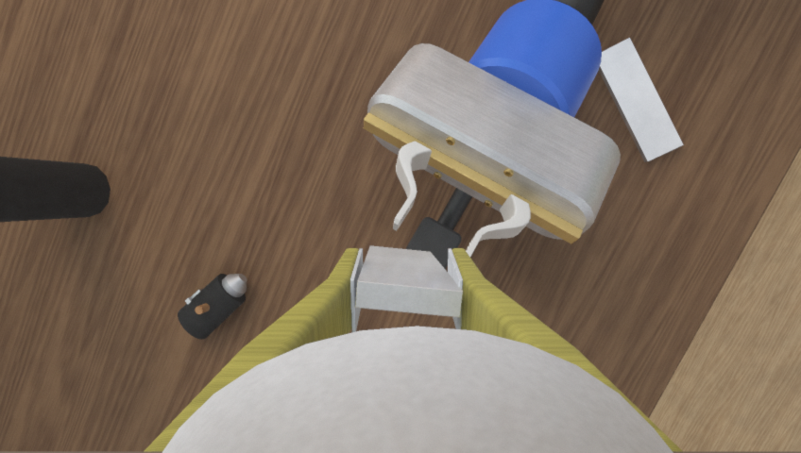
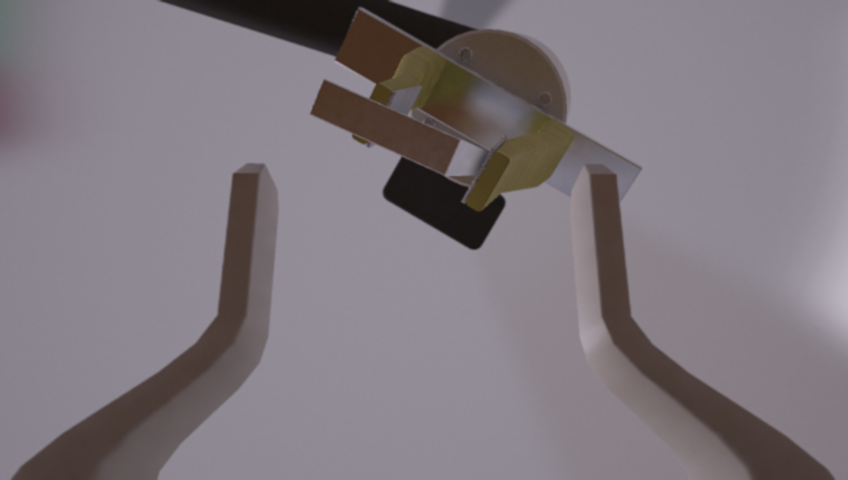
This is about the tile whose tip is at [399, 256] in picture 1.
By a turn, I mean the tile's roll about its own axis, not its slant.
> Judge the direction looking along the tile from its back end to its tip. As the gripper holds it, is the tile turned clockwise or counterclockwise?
clockwise

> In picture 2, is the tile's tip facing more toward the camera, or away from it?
toward
